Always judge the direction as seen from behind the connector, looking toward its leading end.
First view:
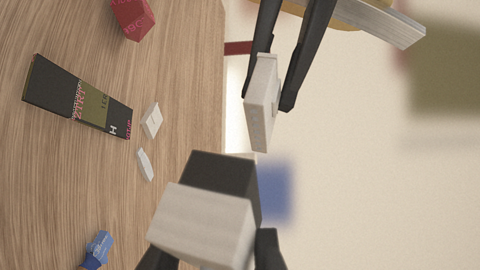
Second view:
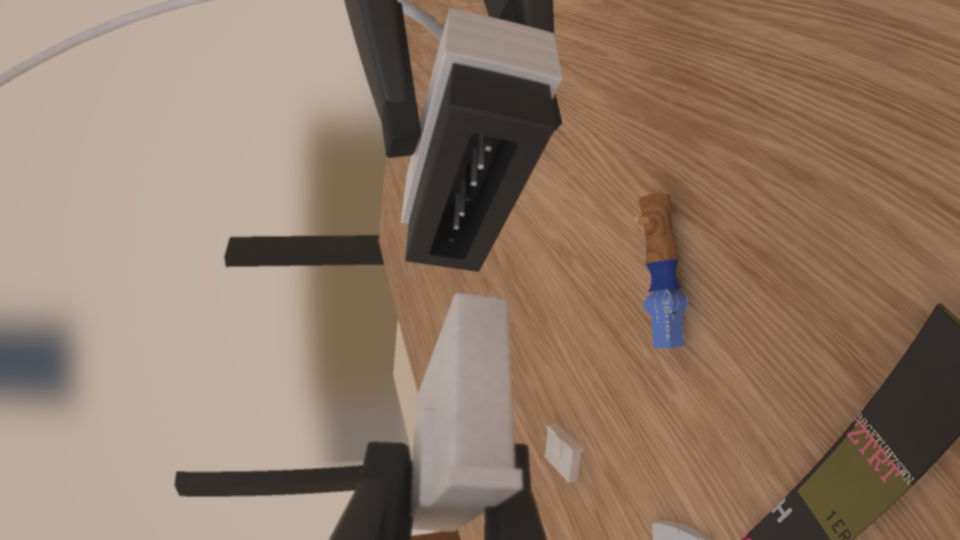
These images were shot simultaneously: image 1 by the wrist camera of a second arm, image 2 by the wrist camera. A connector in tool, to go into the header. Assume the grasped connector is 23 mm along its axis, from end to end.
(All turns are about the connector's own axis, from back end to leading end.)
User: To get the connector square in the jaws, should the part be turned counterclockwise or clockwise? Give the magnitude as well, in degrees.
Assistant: Counterclockwise, 15.8°
